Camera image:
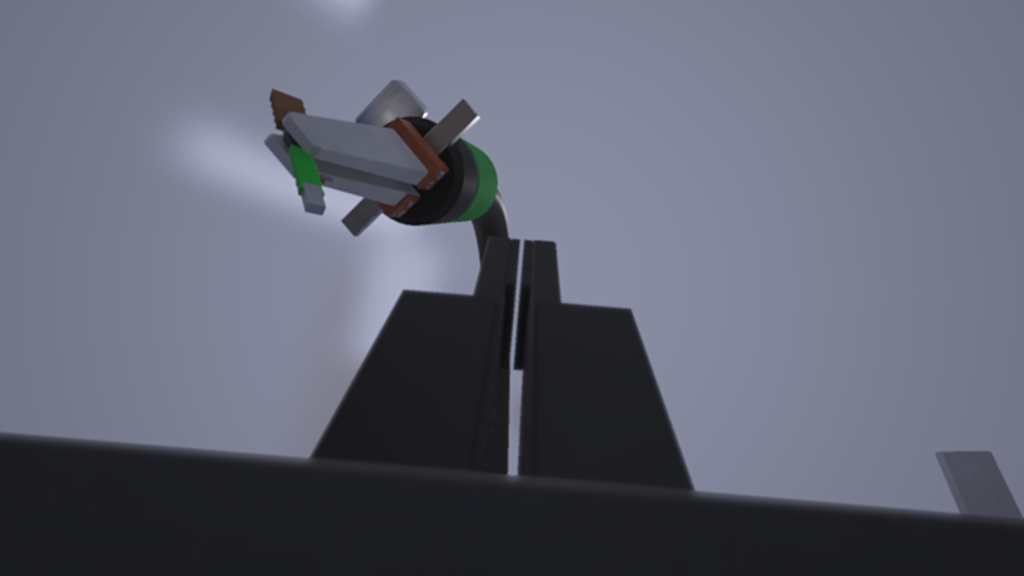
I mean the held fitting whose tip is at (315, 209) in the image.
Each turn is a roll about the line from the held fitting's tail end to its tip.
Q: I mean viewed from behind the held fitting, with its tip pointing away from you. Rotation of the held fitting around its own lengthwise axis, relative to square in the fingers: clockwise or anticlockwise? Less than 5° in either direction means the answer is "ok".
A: Clockwise

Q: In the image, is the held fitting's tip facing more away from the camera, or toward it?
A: Toward

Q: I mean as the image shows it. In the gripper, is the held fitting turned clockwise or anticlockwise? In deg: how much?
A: 19° anticlockwise

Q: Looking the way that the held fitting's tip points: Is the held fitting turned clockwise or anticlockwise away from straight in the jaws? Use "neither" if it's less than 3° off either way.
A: Clockwise
